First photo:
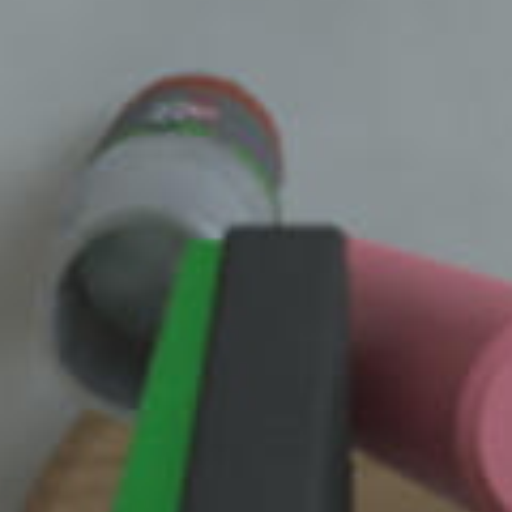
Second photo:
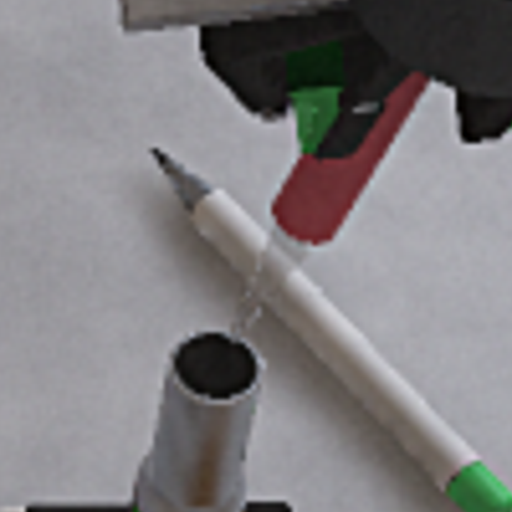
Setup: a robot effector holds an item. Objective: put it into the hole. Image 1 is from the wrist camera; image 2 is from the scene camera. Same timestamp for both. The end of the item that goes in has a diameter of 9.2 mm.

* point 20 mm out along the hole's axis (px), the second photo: (229, 302)
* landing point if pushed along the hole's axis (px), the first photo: (185, 263)
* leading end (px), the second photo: (231, 339)
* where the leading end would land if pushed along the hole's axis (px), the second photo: (230, 346)
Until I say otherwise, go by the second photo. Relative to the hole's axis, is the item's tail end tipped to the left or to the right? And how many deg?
14 degrees right
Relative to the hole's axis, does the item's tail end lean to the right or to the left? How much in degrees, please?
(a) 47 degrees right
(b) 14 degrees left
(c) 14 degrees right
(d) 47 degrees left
c
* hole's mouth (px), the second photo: (216, 365)
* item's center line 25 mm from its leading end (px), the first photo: (260, 298)
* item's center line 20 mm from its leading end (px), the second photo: (272, 272)
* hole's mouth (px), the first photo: (144, 316)
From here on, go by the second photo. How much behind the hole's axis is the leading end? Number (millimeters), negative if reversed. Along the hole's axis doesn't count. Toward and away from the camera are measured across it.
5.5
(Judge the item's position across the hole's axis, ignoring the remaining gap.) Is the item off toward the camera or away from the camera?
away from the camera
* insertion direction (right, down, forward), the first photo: [-0.07, 0.00, 1.00]
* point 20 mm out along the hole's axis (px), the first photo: (131, 359)
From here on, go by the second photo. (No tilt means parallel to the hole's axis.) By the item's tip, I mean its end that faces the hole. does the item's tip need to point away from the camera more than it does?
yes
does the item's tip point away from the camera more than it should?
no
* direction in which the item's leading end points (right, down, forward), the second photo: [-0.25, 0.57, 0.78]
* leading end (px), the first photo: (184, 266)
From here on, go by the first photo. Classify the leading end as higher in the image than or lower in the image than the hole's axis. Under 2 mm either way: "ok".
higher
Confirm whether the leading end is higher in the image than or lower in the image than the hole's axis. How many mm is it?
4.6 mm higher
